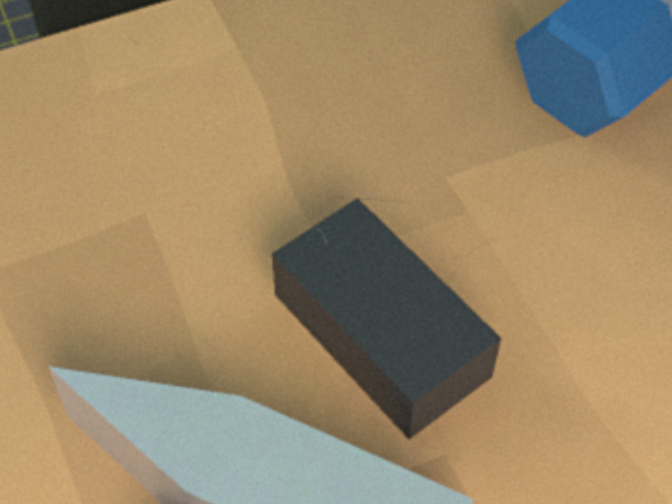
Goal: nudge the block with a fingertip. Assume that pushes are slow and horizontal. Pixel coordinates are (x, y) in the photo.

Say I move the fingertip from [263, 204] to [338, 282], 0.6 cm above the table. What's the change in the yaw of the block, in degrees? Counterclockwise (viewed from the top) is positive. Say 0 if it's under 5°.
0
